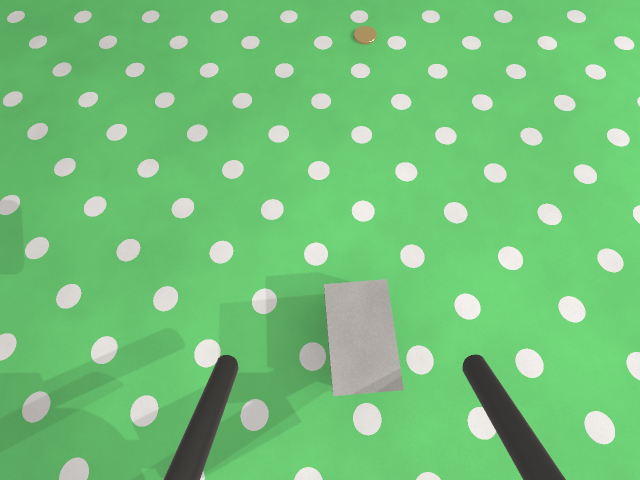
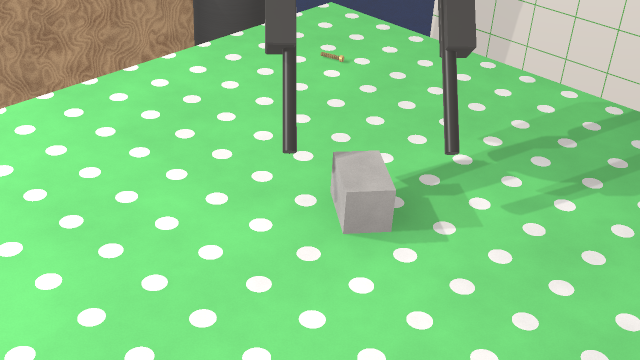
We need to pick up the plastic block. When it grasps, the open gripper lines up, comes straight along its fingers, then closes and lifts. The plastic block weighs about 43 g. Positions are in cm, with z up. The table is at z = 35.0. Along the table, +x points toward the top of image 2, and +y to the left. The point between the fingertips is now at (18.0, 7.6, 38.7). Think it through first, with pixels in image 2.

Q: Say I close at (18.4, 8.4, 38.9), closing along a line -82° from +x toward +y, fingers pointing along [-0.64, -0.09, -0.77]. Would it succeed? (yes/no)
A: Open fingertips: (283, 147) and (430, 144)
Their height above the table: 3.9 cm
Way in: clear.
Between the pads: nothing. They close 0.6 cm short of it.
Answer: no
